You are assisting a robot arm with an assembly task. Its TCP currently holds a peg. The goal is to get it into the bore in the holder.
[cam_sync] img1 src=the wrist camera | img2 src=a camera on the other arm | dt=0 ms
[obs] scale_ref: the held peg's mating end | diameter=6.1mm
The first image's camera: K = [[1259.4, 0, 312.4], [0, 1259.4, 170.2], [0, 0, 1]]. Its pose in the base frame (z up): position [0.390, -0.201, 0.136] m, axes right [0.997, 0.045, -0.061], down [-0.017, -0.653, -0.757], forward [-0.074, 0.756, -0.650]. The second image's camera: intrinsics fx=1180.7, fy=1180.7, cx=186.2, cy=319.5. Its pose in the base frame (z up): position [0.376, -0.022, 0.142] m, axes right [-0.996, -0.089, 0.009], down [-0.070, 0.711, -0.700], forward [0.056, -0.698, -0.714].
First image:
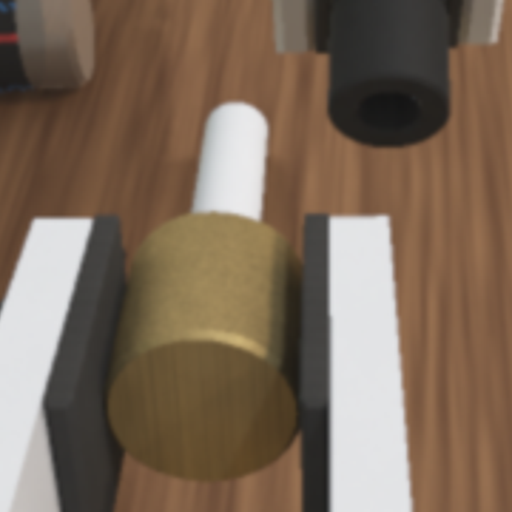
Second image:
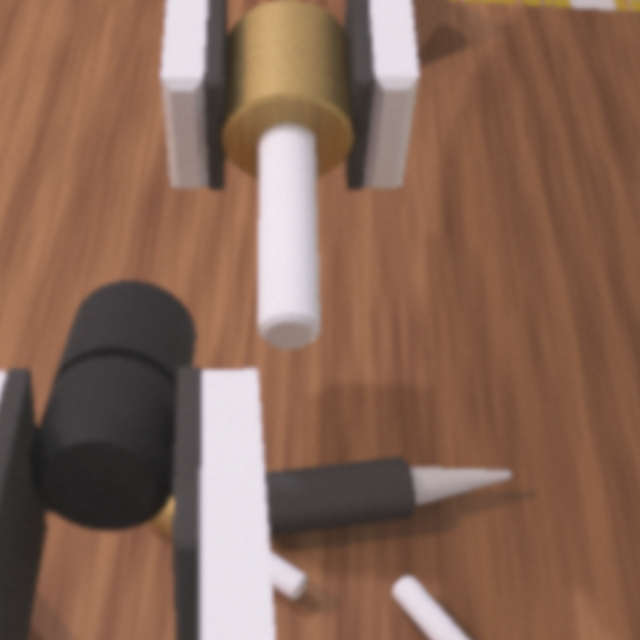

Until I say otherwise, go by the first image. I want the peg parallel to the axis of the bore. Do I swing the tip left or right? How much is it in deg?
right, 0.6°

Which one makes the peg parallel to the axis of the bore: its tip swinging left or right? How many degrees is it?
right, 0.6°

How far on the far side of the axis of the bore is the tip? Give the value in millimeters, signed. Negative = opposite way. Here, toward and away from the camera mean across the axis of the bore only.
1

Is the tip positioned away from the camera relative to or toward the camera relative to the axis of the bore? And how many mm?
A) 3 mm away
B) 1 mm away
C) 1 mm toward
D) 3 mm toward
B

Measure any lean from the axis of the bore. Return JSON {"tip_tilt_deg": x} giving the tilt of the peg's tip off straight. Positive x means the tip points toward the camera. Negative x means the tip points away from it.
{"tip_tilt_deg": -23.9}

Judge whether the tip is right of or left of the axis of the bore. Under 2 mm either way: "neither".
left

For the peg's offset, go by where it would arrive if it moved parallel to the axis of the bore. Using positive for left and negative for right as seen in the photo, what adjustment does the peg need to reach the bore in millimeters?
-15 mm
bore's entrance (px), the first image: (389, 114)
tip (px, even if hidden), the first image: (236, 127)
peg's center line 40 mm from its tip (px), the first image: (204, 395)
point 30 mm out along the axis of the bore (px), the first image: (391, 390)
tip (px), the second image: (289, 335)
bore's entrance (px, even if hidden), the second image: (134, 332)
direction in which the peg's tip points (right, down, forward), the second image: [-0.04, 0.82, -0.57]
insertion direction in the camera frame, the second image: [-0.08, 0.51, -0.85]
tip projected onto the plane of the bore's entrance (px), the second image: (289, 342)
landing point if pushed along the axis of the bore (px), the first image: (237, 116)
